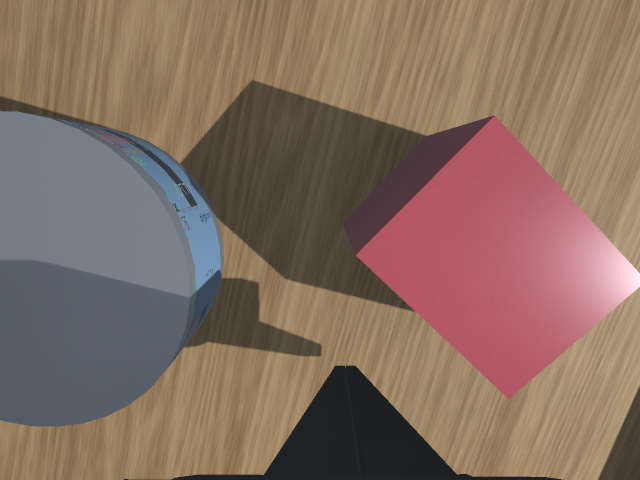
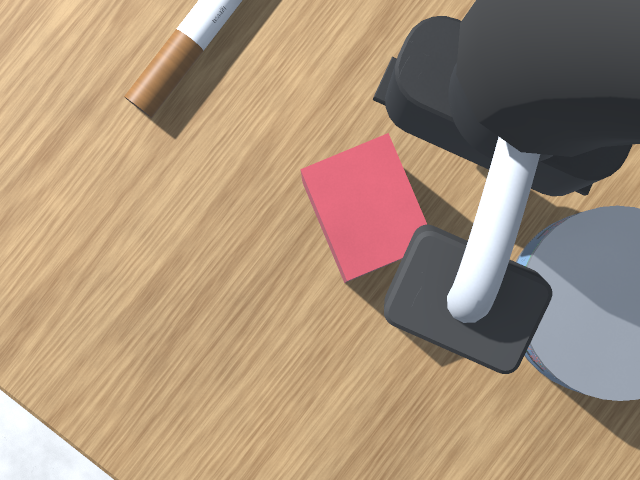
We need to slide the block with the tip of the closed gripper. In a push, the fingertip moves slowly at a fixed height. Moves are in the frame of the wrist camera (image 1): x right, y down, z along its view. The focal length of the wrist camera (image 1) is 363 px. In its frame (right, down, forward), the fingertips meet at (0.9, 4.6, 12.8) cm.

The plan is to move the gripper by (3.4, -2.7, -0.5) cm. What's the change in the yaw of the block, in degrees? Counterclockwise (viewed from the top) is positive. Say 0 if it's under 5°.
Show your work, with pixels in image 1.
The push goes from (345, 370) to (446, 295).
In image 1, it goes mostly right.
The center of mass is at (461, 246). Projected to the push's height, it's at (444, 236).
The push's line passes below the center of mass.
Pushing right, below the center of mass, turns it counterclockwise.
Answer: 29
